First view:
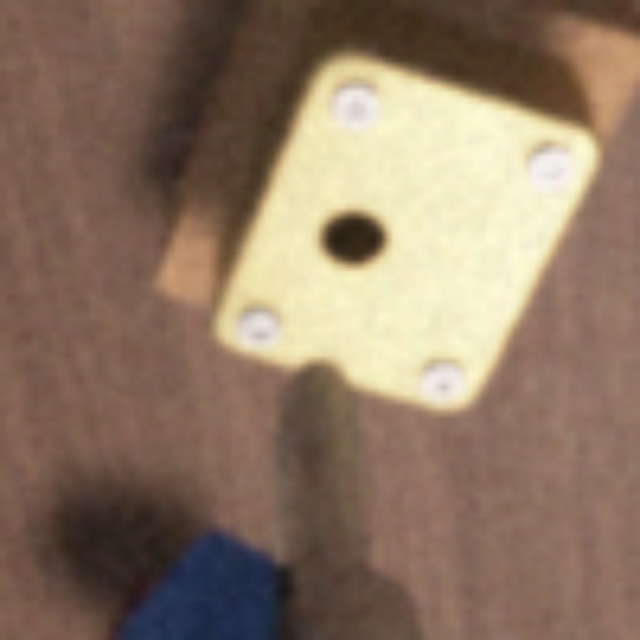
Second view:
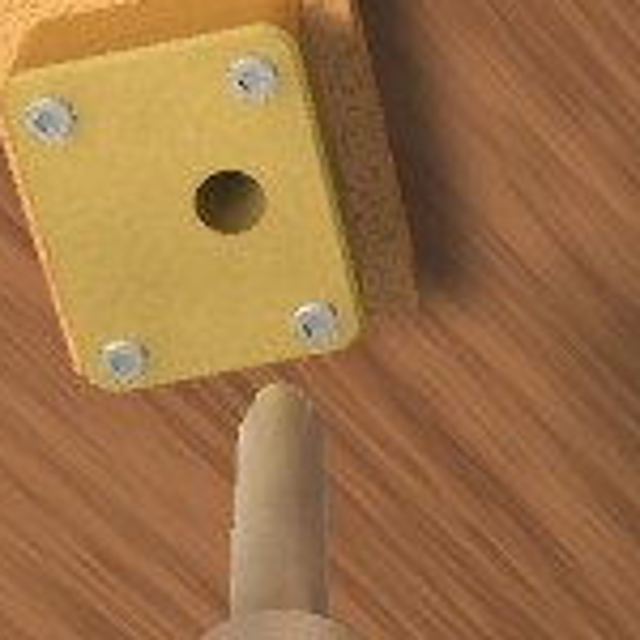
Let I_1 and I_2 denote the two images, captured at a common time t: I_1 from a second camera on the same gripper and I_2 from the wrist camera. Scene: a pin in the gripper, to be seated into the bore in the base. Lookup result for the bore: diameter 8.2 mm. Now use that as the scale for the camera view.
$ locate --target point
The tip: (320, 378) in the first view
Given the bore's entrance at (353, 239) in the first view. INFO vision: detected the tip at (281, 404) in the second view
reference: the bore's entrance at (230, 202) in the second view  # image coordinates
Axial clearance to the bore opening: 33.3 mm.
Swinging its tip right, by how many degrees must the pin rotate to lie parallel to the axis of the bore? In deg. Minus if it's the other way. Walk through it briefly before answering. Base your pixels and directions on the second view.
Tip at (281, 404)
20 mm back along its center line: (279, 553)
If it were straight, that would be at (275, 545)
The difference has a component of 4.8 px right
At about 11.9 px/mm, that's 4.8 / 11.9 = 0.4 mm
Its rear end leans asin(0.4 / 20) = 1° that way, so its tip points left
Final answer: 1
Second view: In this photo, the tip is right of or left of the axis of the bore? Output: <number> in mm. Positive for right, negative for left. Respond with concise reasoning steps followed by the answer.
Tip at (281, 404), bore at (230, 202)
Gap along the axis ≈ 33.3 mm
Pushed straight in, it lands at (288, 229)
Its miss has a component of 60.3 px right
Scale that way ≈ 8.89 px/mm
Offset = 60.3 / 8.89 = 6.8 mm
Final answer: 6.8
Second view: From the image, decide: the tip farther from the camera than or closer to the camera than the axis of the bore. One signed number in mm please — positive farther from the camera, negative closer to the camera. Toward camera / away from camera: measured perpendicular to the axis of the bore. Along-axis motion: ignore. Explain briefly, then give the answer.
The second view: tip at (281, 404), bore at (230, 202)
The first view: tip at (320, 378), bore at (353, 239)
Let g be the gap along the axis, d the offset away from the second view's camera, and s the offset to the right in the second view
s ≈ 6.8 mm
In the second view it looks 18.3 mm out along the axis: 0.48 g + 0.88 d - 0.03 s = 18.3
In the first view it looks 13.2 mm out along the axis: 0.56 g - 0.65 d - 0.52 s = 13.2
Solving: g = 33.2 mm, d = 2.9 mm
Final answer: 2.9
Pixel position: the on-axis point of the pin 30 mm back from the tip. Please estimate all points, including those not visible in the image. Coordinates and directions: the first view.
(323, 592)
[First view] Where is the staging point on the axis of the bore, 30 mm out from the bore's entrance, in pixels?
(358, 408)
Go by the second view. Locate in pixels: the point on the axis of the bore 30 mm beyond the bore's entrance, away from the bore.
(213, 354)
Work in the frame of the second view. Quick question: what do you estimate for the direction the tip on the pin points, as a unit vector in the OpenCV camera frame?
[-0.05, -0.39, 0.92]
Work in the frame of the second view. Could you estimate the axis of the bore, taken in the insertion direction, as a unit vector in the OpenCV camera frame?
[-0.03, -0.35, 0.94]
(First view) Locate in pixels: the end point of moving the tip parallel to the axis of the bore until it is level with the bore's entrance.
(320, 191)
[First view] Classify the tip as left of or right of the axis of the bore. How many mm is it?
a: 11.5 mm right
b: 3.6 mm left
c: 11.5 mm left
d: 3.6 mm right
b
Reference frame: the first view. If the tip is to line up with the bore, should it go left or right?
right
